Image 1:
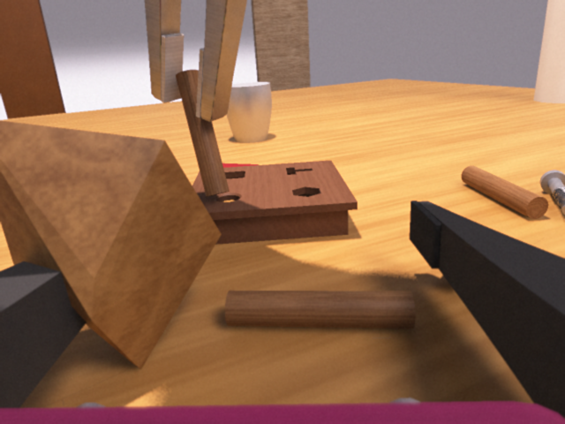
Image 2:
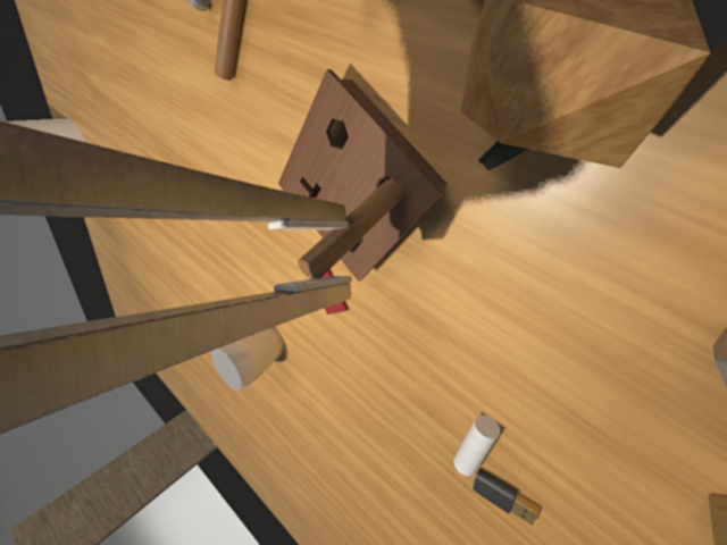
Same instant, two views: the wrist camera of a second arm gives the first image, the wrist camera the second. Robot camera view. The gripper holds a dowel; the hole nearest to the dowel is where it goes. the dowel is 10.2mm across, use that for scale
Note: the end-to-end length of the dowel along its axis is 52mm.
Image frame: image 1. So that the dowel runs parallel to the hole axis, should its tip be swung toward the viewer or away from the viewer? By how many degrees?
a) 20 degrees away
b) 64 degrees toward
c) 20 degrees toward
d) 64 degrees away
a
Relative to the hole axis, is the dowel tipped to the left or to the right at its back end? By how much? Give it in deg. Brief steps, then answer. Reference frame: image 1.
Tip at (217, 194)
50 mm back along its center line: (188, 79)
If it were straight, that would be at (203, 71)
The difference has a component of 16.5 px to the left
At about 2.5 px/mm, that's 16.5 / 2.5 = 6.6 mm
Its back end leans asin(6.6 / 50) = 8° that way, so its tip points to the right
Answer: 8 degrees left
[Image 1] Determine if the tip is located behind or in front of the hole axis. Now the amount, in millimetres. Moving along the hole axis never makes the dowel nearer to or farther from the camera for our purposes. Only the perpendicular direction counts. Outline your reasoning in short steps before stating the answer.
Image 1: tip at (217, 194), hole at (228, 197)
Image 2: tip at (393, 190), hole at (386, 190)
Let g be the gap along the axis, d the offset away from image 1's camera, and s the offset to the right in image 1
s ≈ -4.2 mm
In image 1 it looks 1.9 mm out along the axis: 0.95 g + 0.32 d = 1.9
In image 2 it looks 1.1 mm across the axis (down is positive): 0.56 d - 0.83 s = 1.1
Solving: g = 3.4 mm, d = -4.3 mm
Answer: 4.3 mm in front
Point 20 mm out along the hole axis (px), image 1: (223, 153)
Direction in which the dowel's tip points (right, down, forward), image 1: [0.24, 0.97, 0.04]
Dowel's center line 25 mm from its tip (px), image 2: (356, 225)
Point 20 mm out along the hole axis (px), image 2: (358, 200)
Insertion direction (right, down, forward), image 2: [0.61, -0.38, 0.70]
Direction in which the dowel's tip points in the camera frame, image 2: [0.61, -0.65, 0.45]
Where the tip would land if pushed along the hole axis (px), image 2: (397, 188)
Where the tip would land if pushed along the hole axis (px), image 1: (218, 201)
